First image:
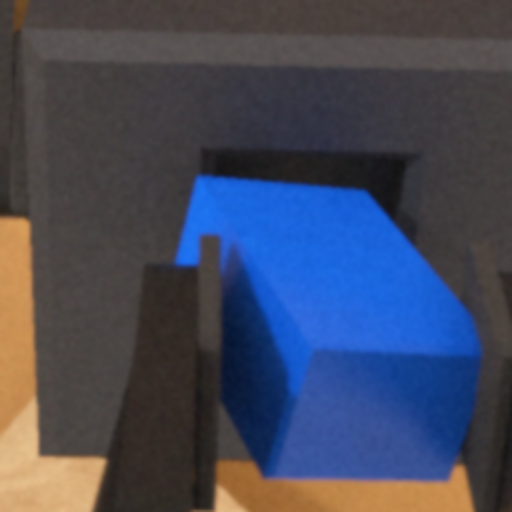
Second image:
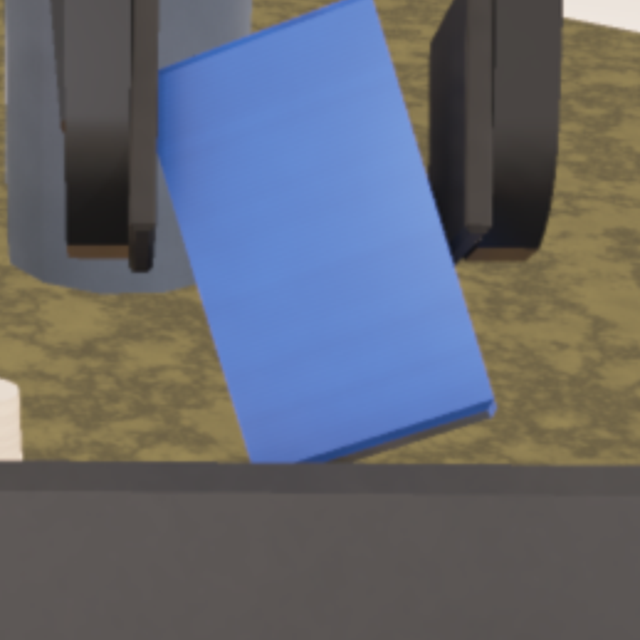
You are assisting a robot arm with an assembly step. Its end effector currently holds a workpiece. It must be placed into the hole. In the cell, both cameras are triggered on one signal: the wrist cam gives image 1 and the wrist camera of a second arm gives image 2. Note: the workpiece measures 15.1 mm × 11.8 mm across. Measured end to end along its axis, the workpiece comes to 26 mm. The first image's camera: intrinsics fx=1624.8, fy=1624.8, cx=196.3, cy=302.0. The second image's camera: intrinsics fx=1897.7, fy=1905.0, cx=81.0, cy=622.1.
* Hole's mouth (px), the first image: (307, 230)
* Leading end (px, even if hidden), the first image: (263, 243)
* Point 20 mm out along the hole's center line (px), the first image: (319, 361)
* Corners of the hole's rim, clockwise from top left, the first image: (215, 161), (408, 166), (395, 296), (211, 291)
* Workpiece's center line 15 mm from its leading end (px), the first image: (326, 335)
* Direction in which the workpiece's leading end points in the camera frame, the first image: [-0.29, -0.50, 0.82]
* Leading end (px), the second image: (382, 448)
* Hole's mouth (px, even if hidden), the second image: (321, 488)
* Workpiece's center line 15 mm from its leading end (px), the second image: (313, 223)
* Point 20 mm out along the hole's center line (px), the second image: (324, 176)
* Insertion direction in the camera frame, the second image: [-0.01, 1.00, -0.02]
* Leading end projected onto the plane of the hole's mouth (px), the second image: (381, 488)
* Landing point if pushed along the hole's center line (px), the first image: (262, 228)
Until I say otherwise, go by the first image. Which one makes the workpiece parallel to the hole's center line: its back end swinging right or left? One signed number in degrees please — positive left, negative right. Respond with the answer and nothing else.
+17
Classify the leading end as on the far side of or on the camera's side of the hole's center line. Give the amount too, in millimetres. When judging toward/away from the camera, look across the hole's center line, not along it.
0.5 mm to the camera's side
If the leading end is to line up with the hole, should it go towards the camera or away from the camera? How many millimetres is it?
0.5 mm away
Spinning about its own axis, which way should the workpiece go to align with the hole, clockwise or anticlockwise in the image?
It should go anticlockwise.
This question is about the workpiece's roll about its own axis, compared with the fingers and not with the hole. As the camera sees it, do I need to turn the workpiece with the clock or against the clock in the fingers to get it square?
against
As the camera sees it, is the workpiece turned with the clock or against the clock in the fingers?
with
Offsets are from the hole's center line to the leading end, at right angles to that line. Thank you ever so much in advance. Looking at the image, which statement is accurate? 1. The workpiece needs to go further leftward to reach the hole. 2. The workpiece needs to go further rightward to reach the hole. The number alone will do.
2
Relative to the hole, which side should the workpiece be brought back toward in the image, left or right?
Right
